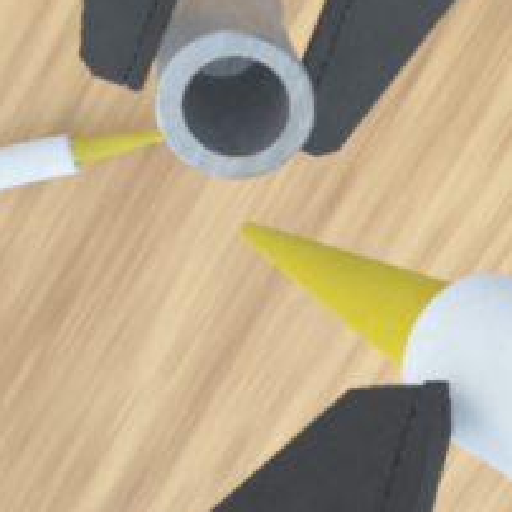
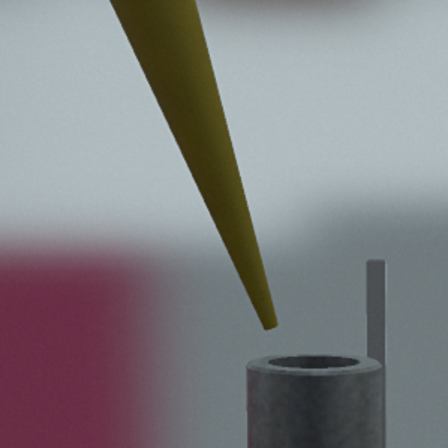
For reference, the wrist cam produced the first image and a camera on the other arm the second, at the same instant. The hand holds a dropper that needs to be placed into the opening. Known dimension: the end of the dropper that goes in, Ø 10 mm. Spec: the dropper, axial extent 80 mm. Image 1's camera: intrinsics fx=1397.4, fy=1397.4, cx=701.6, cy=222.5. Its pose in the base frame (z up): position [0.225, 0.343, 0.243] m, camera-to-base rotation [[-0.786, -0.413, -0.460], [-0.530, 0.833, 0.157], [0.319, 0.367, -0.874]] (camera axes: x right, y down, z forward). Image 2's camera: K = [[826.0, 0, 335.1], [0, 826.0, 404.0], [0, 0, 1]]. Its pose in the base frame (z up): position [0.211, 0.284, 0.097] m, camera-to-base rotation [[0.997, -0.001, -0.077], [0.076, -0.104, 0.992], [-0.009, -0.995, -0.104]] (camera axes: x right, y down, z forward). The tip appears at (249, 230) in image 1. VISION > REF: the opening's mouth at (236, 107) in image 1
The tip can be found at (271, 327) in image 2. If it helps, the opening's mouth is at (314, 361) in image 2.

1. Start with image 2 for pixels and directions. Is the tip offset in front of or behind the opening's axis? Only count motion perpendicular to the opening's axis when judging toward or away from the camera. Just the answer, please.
Behind
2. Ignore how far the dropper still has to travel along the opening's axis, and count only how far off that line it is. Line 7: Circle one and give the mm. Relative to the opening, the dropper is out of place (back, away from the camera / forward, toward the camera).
Back, away from the camera, 12 mm
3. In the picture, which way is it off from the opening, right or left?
left
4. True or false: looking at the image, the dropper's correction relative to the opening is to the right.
True
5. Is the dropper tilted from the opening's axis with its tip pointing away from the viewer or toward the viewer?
Away
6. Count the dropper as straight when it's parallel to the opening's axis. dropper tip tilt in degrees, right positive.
18
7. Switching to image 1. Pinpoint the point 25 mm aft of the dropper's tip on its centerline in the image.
(360, 290)
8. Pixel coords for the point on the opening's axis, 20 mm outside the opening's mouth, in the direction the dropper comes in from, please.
(247, 152)
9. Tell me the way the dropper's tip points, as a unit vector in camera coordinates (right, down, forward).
[-0.65, -0.22, 0.72]
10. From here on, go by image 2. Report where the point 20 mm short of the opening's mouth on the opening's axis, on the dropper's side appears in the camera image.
(314, 189)
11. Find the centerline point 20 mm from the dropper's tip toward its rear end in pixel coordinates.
(218, 178)
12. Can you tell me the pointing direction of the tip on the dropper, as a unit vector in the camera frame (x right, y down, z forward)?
[0.30, 0.89, 0.35]
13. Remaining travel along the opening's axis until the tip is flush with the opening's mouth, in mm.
3 mm
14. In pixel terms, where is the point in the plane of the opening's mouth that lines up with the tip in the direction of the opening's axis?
(271, 349)
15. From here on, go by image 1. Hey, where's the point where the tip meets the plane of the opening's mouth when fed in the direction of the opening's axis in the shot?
(247, 222)
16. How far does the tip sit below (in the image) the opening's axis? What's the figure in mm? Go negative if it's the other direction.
+13
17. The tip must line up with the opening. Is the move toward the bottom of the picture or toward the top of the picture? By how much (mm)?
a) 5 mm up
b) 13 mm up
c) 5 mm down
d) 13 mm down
b
